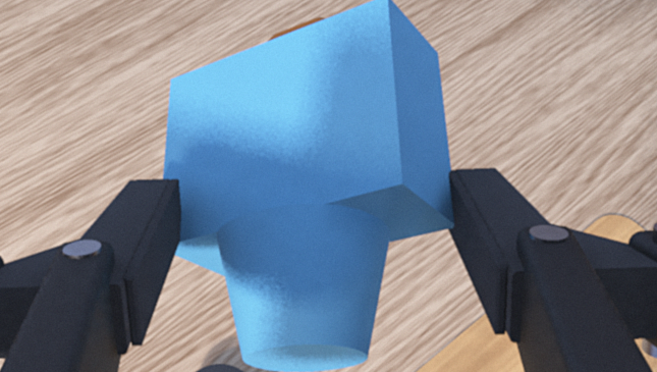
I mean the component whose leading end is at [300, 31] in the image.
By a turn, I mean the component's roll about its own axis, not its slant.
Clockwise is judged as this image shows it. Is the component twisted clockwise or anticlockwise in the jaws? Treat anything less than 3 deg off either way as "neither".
anticlockwise
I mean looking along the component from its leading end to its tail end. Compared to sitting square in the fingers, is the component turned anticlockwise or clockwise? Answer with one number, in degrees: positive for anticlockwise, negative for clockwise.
-31
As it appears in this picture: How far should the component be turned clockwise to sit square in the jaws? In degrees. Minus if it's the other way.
31
